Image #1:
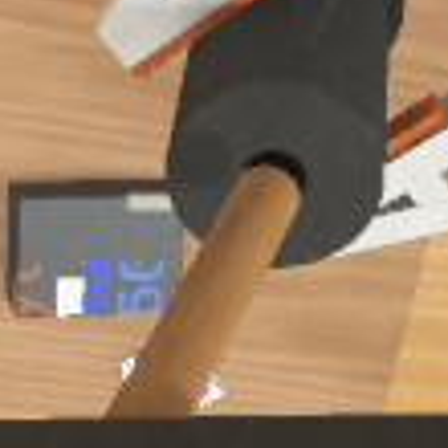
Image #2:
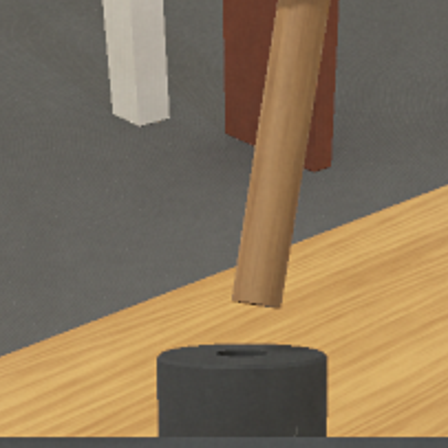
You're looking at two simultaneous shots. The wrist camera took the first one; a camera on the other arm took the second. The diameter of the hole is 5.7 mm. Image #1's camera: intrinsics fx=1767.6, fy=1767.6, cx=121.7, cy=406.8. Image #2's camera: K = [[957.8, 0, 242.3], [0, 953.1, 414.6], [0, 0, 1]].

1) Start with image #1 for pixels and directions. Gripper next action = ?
Swing the grasped object's tail end 11° right and 2° to the far side, pivoting on its tip. Move the grasped object 1.8 mm to the far side. Then push it straight in.
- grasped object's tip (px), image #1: (267, 195)
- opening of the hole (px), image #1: (273, 179)
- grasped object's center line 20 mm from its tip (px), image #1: (198, 325)
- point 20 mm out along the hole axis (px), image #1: (257, 319)
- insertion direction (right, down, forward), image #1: [0.13, -0.63, 0.77]
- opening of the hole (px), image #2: (242, 353)
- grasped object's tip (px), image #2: (256, 304)
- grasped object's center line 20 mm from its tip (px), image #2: (285, 116)
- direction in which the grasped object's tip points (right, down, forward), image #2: [-0.15, 0.99, 0.08]
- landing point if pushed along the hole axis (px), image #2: (256, 354)
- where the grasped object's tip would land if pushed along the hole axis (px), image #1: (272, 161)
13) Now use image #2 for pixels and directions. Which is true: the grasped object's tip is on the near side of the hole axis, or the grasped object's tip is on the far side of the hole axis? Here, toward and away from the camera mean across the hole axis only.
near side
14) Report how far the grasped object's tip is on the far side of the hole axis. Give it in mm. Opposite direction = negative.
-1.0
